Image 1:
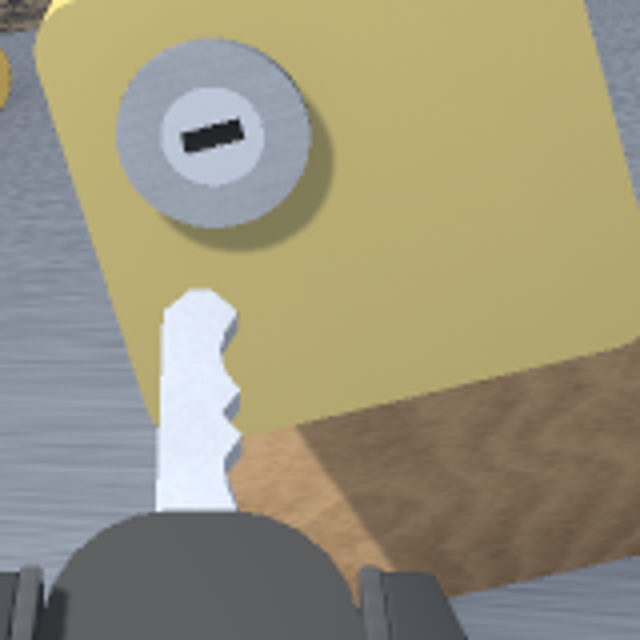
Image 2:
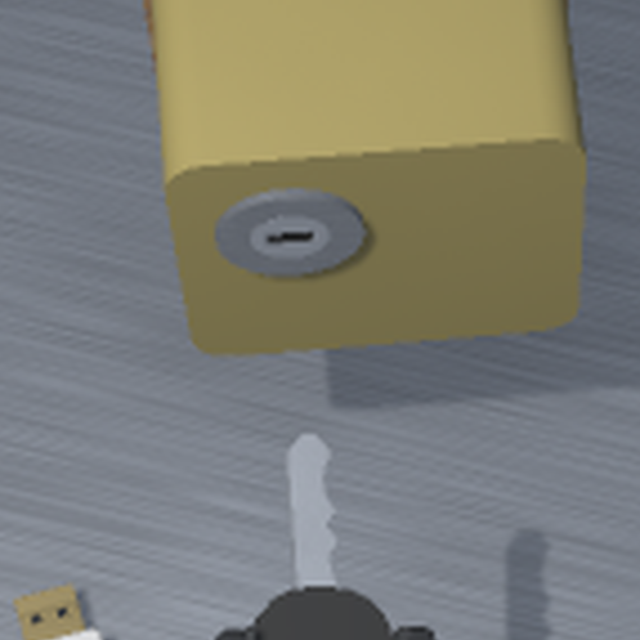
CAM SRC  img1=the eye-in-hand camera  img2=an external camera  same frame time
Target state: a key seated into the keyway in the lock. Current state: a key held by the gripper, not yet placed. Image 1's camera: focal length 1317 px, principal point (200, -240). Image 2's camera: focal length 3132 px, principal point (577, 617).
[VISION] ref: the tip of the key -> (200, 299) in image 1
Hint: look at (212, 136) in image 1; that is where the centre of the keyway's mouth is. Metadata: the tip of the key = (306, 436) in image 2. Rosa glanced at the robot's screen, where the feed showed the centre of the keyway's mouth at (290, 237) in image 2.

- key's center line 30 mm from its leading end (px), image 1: (200, 568)
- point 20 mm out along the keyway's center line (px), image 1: (206, 211)
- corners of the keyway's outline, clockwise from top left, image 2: (265, 234), (313, 231), (314, 240), (267, 244)
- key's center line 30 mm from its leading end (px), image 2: (319, 613)
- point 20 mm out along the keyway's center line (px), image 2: (298, 340)
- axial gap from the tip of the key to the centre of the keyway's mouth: 38.0 mm
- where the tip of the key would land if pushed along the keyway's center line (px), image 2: (290, 238)
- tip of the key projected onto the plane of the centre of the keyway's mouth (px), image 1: (213, 138)
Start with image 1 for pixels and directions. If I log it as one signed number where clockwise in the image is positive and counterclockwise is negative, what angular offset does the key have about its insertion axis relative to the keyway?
17°
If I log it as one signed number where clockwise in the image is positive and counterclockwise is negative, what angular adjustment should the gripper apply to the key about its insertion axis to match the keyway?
-17°
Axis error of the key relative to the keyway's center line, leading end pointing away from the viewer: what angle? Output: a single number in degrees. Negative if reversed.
-10
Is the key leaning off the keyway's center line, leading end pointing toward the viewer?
yes
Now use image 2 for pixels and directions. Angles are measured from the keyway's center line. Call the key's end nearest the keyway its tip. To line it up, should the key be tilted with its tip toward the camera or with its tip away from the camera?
Tilt it 11° with its tip away from the camera.
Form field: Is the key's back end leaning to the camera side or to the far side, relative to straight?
The back end leans 11° to the far side.
